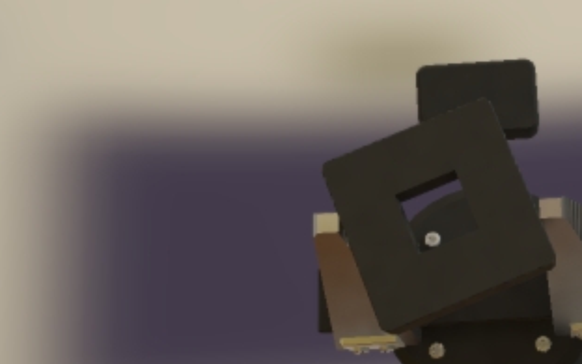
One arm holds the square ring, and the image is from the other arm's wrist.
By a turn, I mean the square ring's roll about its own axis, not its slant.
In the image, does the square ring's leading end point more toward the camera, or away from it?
toward

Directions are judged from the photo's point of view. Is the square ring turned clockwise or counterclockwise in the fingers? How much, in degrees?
19 deg counterclockwise

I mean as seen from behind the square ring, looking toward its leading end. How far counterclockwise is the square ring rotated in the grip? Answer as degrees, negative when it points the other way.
-19
